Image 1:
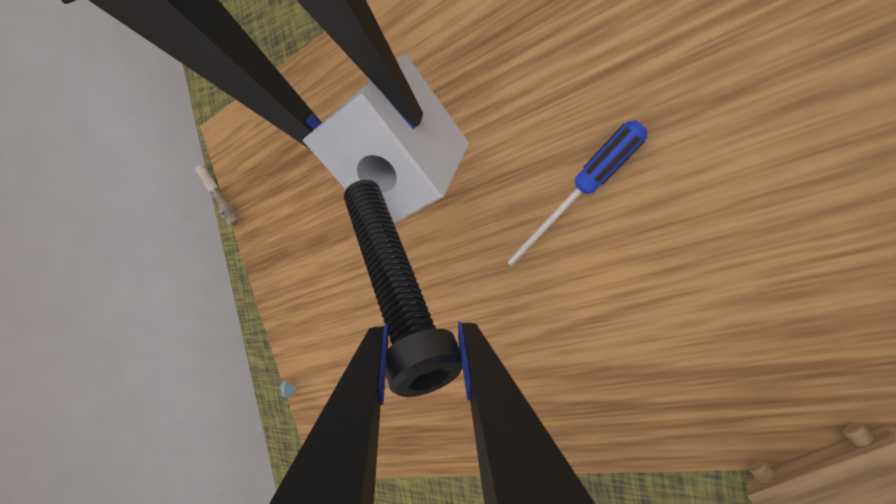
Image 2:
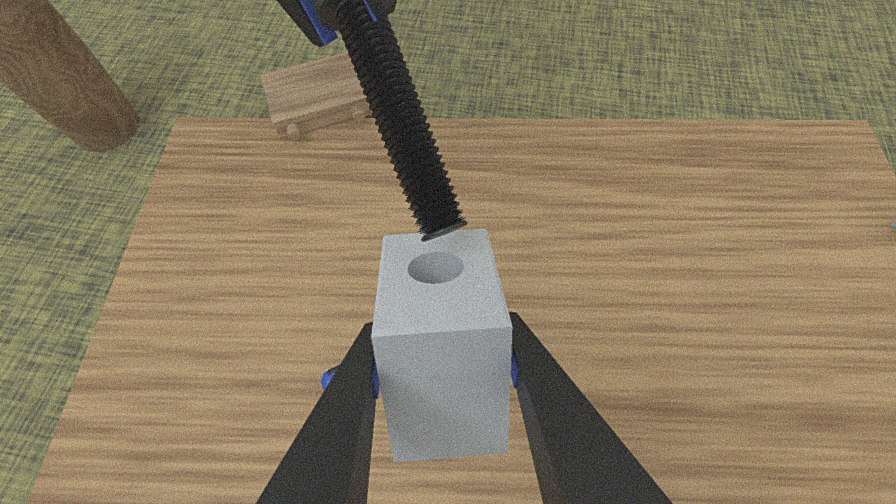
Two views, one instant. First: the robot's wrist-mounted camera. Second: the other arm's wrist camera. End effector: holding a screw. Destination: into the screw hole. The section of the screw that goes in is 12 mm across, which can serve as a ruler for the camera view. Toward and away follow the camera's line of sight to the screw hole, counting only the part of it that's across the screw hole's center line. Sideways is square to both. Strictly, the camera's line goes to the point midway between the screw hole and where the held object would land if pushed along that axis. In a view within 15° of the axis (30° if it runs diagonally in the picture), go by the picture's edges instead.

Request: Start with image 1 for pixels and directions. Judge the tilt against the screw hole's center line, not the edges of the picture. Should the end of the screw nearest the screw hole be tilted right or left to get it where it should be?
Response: right

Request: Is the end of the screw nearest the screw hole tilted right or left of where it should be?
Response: left

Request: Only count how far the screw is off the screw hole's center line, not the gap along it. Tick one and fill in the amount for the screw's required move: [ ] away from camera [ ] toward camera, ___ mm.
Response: Toward camera, 2.8 mm
